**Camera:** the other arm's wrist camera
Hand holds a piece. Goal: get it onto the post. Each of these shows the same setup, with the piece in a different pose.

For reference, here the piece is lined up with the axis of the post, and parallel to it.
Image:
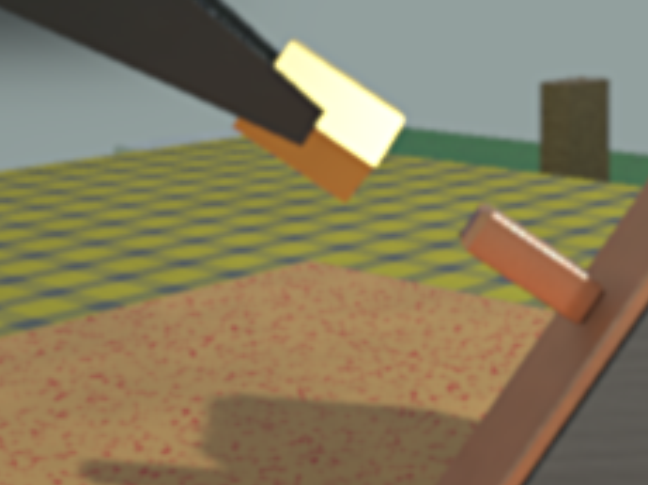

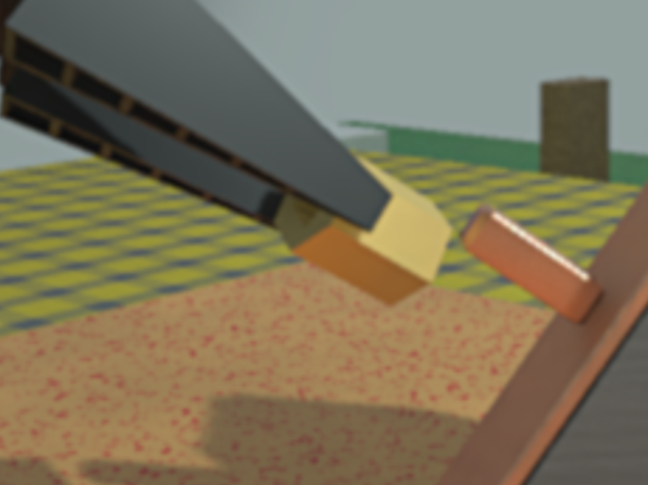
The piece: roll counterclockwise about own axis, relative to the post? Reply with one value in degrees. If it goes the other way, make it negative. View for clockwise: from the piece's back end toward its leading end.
-4
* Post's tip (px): (470, 222)
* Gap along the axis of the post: 5.7 mm

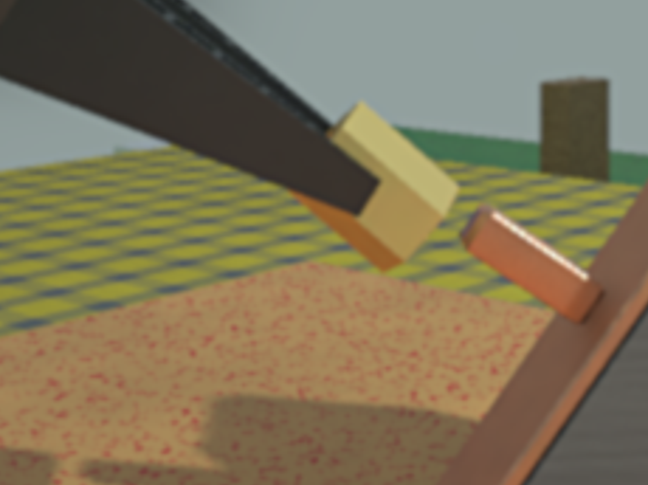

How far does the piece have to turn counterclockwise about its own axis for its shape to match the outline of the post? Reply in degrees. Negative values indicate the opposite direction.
29
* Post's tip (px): (470, 222)
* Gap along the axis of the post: 7.2 mm

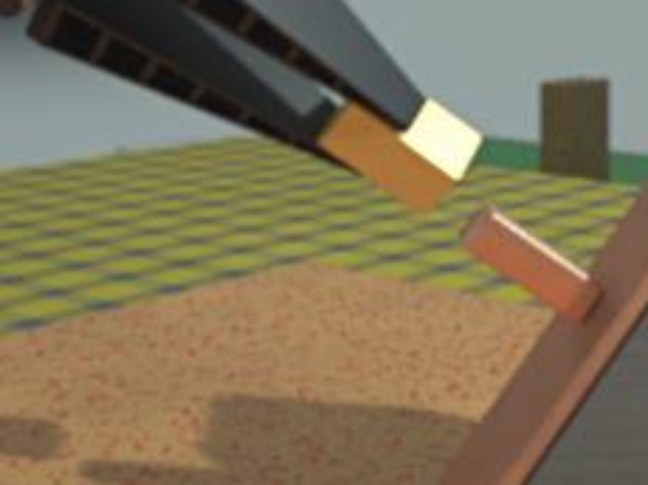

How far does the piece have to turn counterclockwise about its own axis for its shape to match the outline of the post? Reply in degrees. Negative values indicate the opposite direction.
-9
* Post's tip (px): (470, 222)
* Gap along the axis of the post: 6.6 mm

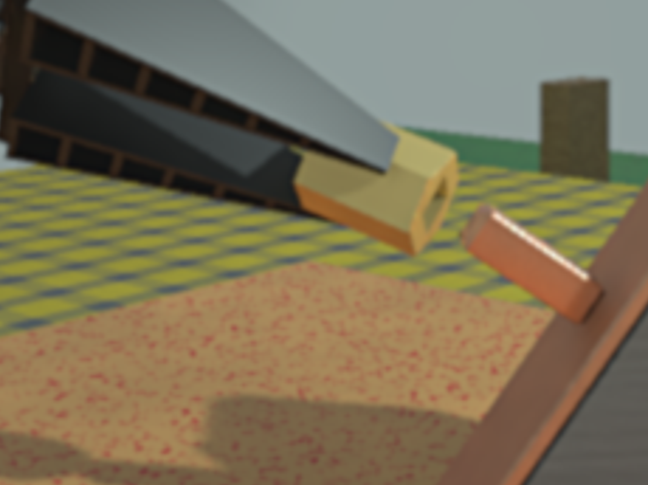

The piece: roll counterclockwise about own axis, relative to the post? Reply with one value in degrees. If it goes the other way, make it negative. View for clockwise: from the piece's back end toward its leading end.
28
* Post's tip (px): (470, 222)
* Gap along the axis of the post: 7.1 mm

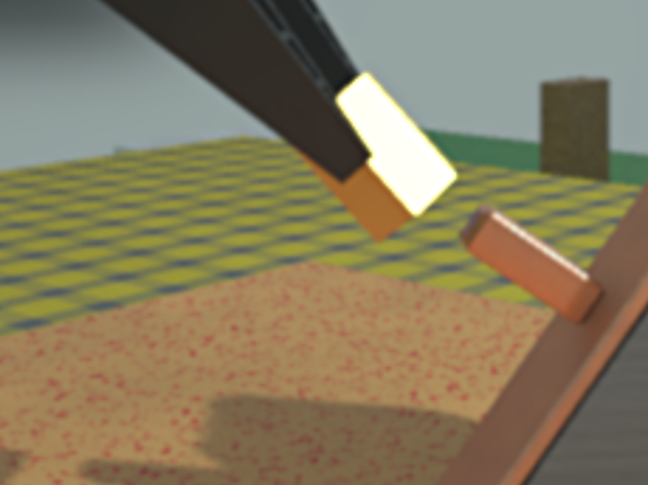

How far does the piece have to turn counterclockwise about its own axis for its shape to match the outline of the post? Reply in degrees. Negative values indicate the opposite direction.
1
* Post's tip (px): (470, 222)
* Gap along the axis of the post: 11.1 mm

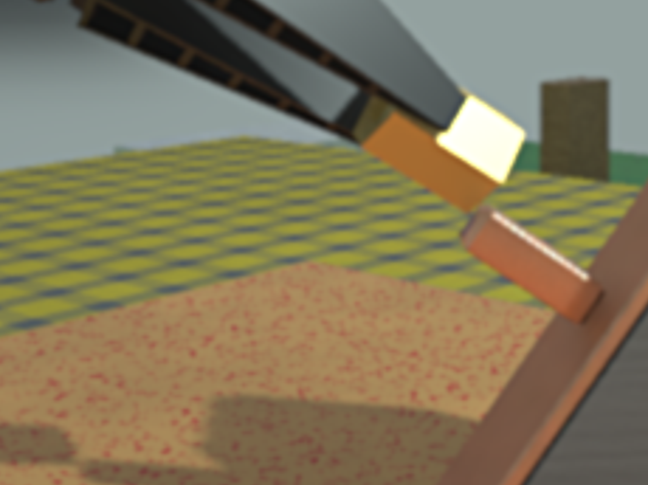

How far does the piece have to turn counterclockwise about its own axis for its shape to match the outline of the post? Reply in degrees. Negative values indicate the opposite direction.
2
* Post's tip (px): (470, 222)
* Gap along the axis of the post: 1.9 mm
